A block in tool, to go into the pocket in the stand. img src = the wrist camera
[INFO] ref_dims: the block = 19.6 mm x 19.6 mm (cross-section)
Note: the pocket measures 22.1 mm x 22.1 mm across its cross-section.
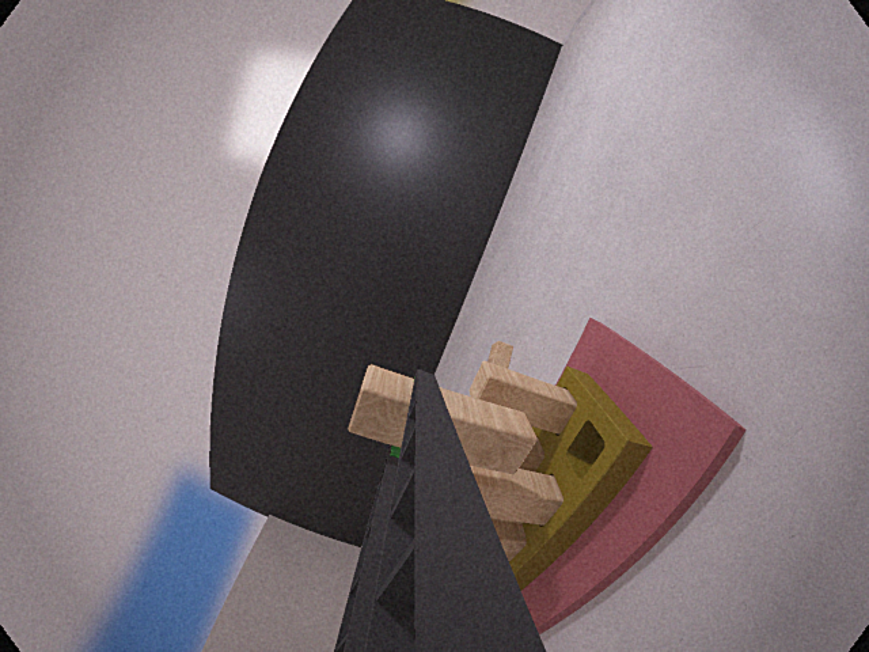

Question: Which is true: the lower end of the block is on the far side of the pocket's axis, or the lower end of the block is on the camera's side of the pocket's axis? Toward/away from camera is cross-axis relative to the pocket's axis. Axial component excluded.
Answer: Camera's side

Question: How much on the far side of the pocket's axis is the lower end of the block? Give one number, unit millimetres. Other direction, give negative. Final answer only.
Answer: -5.0

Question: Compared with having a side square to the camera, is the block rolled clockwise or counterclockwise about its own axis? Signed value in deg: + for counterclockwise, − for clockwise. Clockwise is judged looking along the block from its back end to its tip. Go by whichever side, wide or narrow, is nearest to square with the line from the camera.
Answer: -32

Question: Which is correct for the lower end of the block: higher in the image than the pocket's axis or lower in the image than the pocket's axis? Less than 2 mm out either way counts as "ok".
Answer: Lower

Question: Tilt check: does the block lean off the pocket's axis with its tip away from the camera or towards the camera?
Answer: Away

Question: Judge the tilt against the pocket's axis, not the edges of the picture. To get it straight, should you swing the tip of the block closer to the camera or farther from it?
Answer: closer
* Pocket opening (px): [584, 449]
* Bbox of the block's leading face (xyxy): [505, 413, 537, 473]
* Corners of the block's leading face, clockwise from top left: [524, 413], [537, 439], [515, 473], [505, 446]
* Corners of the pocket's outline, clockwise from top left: [588, 417], [607, 444], [579, 482], [564, 452]

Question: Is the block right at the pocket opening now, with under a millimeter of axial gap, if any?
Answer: No
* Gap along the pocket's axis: 36.4 mm
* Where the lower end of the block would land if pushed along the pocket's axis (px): [588, 460]
